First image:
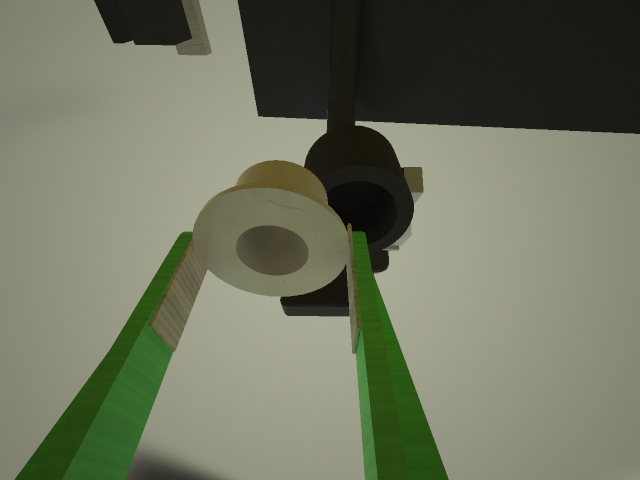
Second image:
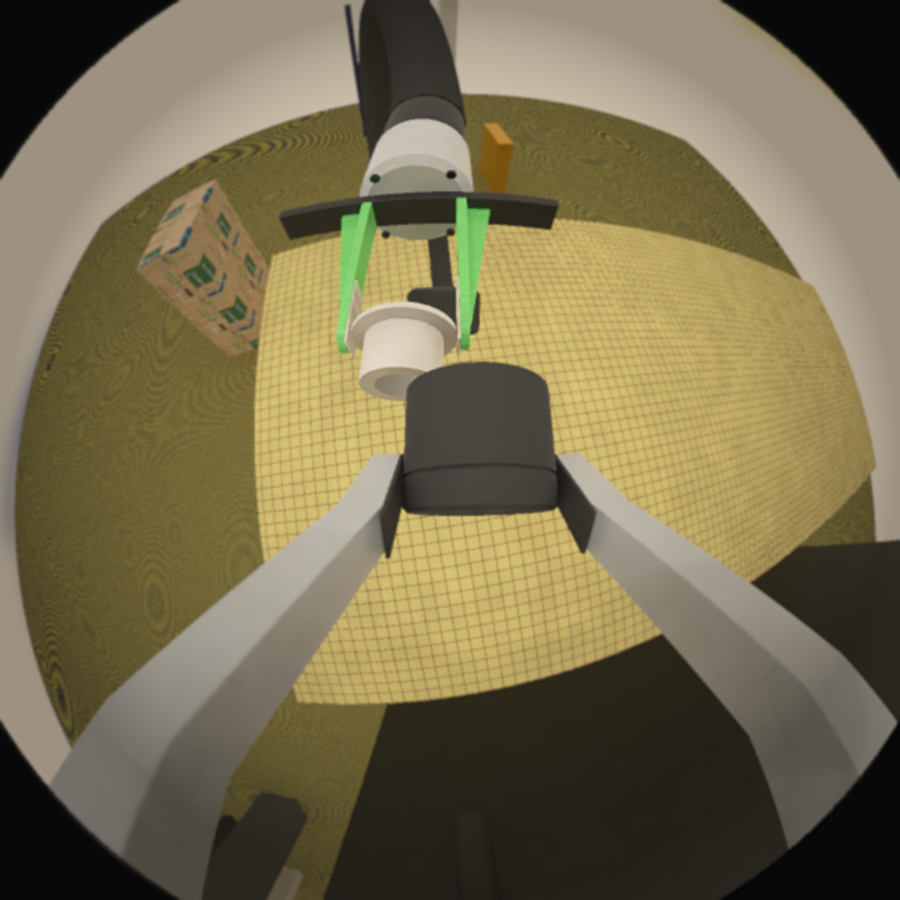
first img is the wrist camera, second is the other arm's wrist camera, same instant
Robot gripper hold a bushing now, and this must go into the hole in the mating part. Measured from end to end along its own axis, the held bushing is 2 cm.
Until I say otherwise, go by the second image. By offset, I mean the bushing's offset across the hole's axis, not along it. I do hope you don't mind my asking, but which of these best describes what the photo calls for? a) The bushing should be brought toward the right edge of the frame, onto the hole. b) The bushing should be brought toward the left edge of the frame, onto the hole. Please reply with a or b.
a

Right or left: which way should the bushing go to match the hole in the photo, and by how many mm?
Right, 23.5 mm

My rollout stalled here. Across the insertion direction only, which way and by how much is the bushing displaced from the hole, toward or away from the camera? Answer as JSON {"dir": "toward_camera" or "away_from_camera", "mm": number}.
{"dir": "away_from_camera", "mm": 13.7}

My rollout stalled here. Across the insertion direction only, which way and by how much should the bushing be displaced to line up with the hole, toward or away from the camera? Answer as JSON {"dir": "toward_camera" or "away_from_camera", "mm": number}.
{"dir": "toward_camera", "mm": 13.7}
